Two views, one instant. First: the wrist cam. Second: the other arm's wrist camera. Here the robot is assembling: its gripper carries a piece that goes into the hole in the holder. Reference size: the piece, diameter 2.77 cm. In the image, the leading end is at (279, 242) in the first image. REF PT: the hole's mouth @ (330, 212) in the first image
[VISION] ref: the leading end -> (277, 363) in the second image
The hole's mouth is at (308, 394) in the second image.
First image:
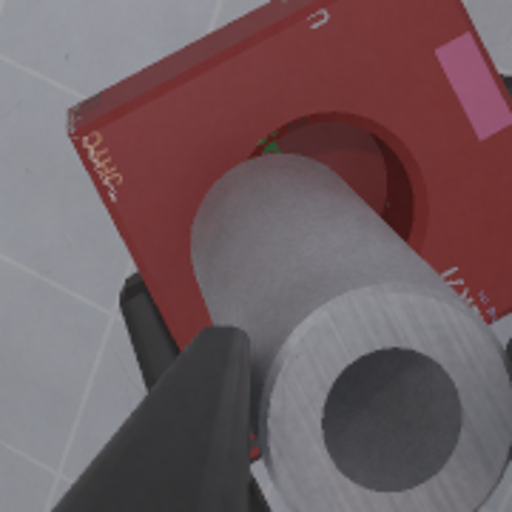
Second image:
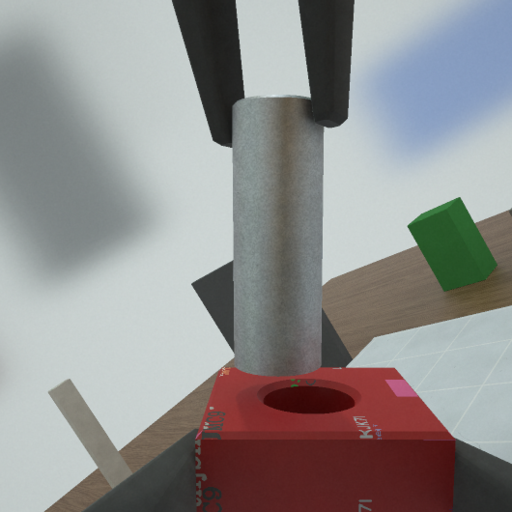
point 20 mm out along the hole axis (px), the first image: (354, 240)
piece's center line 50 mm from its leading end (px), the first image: (338, 335)
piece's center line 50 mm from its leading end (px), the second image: (277, 205)
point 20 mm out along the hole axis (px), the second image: (309, 332)
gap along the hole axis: 9.4 mm
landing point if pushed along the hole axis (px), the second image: (277, 391)
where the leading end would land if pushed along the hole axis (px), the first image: (270, 229)

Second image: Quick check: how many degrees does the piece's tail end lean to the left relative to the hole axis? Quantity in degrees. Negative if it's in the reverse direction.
0

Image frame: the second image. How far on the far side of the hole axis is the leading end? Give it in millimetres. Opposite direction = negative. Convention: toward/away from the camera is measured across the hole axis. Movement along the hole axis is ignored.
2.0

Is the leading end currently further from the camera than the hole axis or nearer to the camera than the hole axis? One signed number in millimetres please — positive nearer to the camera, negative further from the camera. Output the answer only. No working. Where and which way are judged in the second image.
-2.0
